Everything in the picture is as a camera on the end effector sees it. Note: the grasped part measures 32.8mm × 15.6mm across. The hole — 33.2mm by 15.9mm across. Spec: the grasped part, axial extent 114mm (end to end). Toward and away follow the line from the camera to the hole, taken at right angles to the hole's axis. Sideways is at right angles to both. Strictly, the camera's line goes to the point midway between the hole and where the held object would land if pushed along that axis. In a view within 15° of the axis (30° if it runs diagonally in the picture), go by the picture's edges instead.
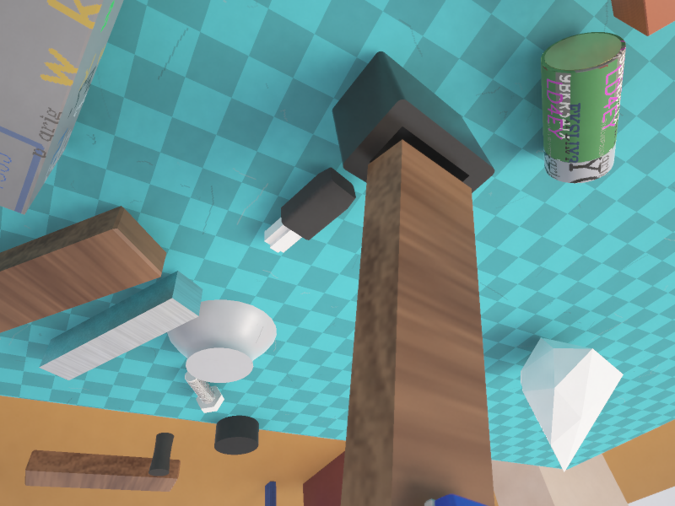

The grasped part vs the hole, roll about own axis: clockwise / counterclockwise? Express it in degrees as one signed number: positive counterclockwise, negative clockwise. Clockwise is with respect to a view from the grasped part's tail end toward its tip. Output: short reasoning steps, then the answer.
Across its tip, its midline runs from [406, 183] to [435, 164]
Matched to the hole, that would run from [406, 183] to [435, 164]
So it's rolled about 0°
So: 0
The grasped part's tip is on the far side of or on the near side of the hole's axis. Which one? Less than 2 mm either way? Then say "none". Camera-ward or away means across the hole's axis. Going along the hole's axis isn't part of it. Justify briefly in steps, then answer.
Tip at [420, 174], hole at [420, 169]
Gap along the axis ≈ 4.1 mm
Pushed straight in, it lands at [417, 167]
Its miss has a component of 3.0 px to the near side
Scale that way ≈ 2.34 px/mm
Offset = 3.0 / 2.34 = 1.3 mm
So: none
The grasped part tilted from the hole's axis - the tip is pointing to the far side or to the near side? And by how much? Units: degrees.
near side, 9°
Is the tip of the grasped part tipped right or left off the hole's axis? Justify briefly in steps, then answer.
Tip at [420, 174]
50 mm back along its center line: [420, 312]
If it were straight, that would be at [467, 287]
The difference has a component of 54.3 px left
At about 3.83 px/mm, that's 54.3 / 3.83 = 14.2 mm
Its tail end leans asin(14.2 / 50) = 16° that way, so its tip points right
So: right
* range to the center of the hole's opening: 15.6 cm
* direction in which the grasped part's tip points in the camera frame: [0.10, -0.86, 0.51]
